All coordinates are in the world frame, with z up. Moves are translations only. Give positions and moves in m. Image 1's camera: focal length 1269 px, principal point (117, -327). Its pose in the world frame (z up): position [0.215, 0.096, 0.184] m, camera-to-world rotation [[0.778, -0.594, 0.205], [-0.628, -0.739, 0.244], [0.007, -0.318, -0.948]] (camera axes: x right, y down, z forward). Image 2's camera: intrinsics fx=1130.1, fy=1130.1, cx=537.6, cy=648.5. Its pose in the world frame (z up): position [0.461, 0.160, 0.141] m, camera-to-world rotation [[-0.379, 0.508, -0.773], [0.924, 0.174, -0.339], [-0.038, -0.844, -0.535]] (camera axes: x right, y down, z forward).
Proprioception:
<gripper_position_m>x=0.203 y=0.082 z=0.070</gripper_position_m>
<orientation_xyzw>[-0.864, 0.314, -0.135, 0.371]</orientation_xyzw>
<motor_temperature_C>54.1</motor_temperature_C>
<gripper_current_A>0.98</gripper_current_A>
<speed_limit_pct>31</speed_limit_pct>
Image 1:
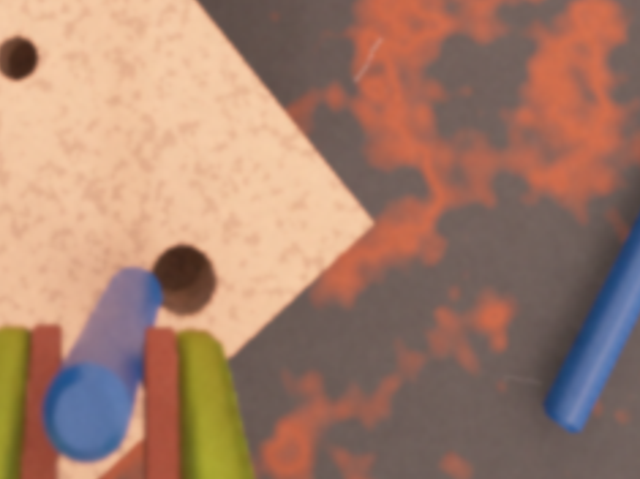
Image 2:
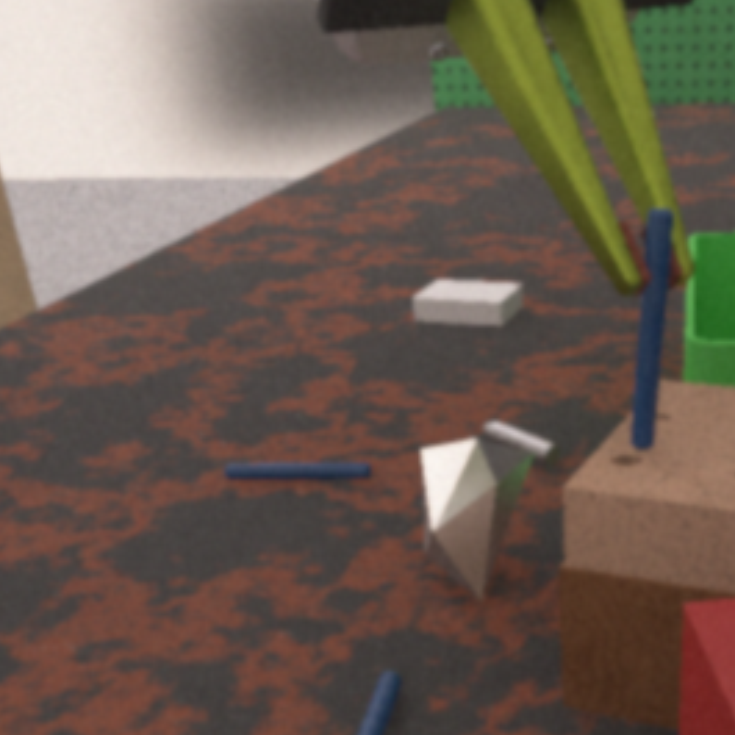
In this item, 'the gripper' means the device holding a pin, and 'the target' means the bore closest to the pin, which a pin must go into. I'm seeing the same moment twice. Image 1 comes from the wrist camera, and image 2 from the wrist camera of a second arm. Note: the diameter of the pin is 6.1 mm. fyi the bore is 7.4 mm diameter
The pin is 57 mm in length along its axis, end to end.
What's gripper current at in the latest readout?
0.98 A
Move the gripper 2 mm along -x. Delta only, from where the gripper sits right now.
x=-0.002 y=0.000 z=0.000
